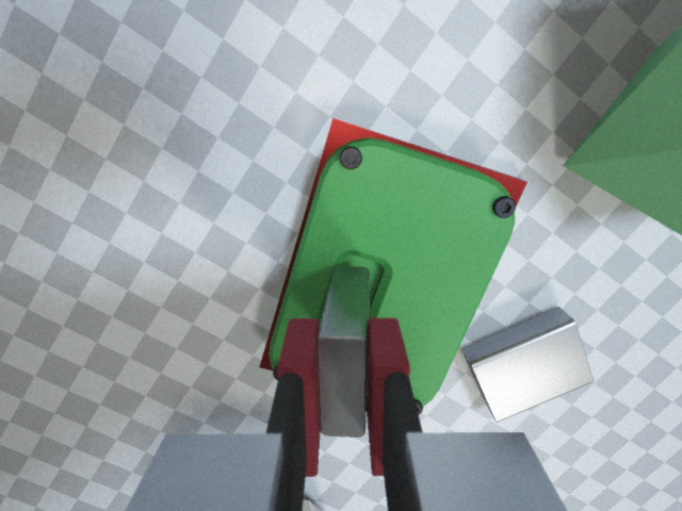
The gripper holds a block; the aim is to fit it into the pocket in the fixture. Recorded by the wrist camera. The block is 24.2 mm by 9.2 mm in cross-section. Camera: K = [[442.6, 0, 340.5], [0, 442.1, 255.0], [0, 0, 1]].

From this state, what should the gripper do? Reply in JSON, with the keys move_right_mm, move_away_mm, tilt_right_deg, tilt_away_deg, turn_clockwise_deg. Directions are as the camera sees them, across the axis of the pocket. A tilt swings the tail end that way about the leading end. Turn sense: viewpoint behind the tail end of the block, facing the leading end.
{"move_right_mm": -0.1, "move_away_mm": -0.1, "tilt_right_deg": 4, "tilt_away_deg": -3, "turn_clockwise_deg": 18}
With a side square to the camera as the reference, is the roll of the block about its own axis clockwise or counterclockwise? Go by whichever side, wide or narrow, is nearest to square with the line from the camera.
Counterclockwise
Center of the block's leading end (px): [350, 308]
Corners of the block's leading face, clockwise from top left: [332, 265], [369, 266], [368, 349], [333, 347]
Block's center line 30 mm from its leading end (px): [342, 387]
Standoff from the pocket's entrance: 1.1 mm
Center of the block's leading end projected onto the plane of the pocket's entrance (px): [350, 306]
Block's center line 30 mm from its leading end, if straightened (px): [353, 379]
